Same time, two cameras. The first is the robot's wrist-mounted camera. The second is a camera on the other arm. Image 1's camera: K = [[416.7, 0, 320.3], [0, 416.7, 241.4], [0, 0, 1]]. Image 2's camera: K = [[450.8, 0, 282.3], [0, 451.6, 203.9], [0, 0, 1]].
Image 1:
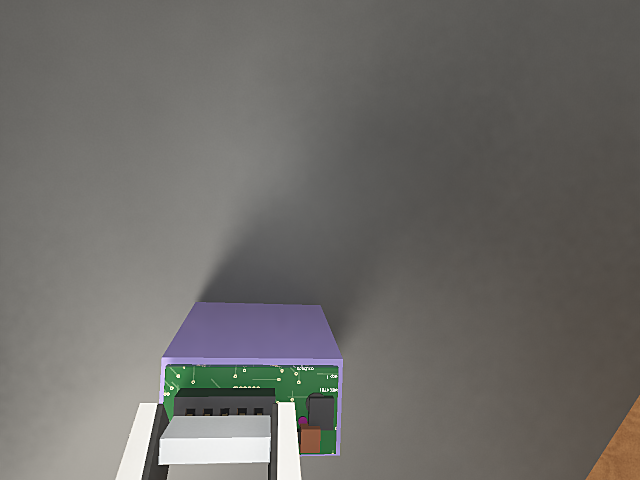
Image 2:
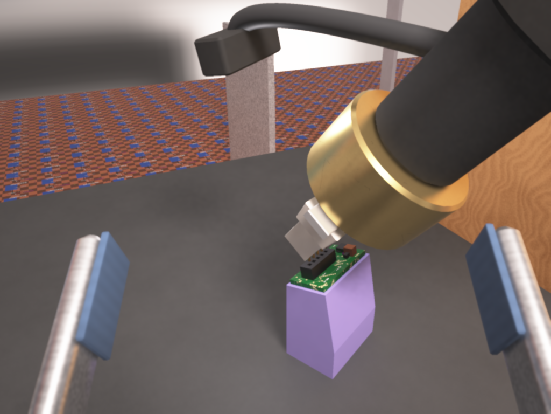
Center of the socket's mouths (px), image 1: (224, 413)
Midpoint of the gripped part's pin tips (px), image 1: (224, 416)
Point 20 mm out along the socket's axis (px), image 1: (217, 440)
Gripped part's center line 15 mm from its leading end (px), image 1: (219, 436)
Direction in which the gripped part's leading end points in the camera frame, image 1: [-0.13, 0.06, 0.99]
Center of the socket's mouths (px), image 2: (317, 257)
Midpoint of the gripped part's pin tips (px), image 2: (317, 254)
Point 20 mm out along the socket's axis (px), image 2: (313, 232)
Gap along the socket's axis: 2.4 mm
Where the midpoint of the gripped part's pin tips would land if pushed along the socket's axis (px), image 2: (318, 257)
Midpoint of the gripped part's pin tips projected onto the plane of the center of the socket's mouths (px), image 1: (225, 413)
